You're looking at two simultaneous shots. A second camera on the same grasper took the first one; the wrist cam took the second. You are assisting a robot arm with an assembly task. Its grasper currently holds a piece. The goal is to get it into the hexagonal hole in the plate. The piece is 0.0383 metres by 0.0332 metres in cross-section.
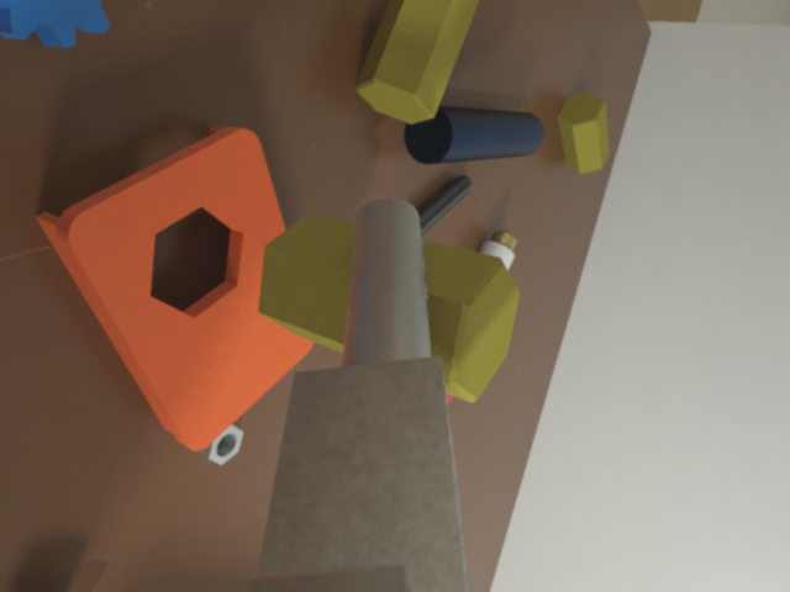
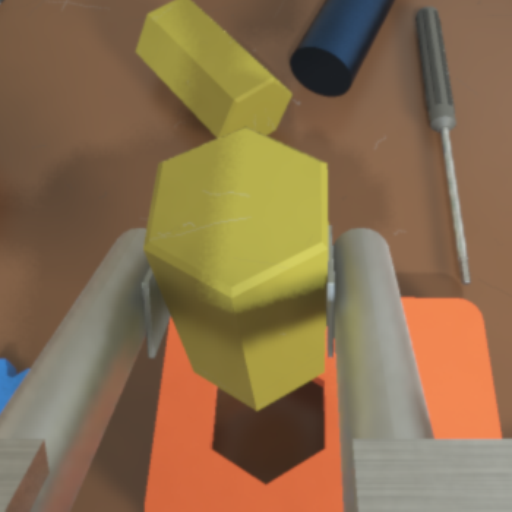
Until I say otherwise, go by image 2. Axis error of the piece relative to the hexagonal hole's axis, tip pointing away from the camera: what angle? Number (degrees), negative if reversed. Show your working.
Tip at [261, 337]
50 mm back along its center line: [245, 241]
If it were straight, that would be at [251, 246]
The difference has a component of 6.6 px away from the camera
At about 4.33 px/mm, that's 6.6 / 4.33 = 1.5 mm
Its rear end leans asin(1.5 / 50) = 2° that way, so its tip points towards the camera
Answer: -2

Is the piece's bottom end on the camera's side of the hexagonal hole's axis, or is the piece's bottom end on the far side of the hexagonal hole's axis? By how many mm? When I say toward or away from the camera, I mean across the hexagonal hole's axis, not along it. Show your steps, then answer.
Image 2: tip at [261, 337], hexagonal hole at [268, 413]
Image 1: tip at [299, 274], hexagonal hole at [199, 262]
Let g be the gap along the axis, d the offset away from image 2's camera, and s the offset to the right in image 2
s ≈ 0.2 mm
In image 2 it looks 18.8 mm out along the axis: 0.26 g + 0.97 d = 18.8
In image 1 it looks 27.7 mm out along the axis: 0.64 g + 0.38 d + 0.67 s = 27.7
Solving: g = 37.5 mm, d = 9.3 mm
Answer: Far side, 9.3 mm
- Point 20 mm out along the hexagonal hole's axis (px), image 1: [240, 278]
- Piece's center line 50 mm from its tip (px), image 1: [439, 317]
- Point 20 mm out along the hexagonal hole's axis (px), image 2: [266, 393]
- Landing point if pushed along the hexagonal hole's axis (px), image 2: [266, 382]
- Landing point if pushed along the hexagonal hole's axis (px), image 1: [219, 245]
